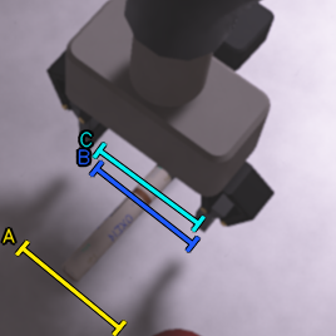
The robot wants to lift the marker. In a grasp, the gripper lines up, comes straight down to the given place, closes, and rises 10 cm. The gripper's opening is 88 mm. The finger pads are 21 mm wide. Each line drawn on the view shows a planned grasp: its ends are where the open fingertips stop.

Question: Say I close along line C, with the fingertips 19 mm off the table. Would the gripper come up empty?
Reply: Yes.
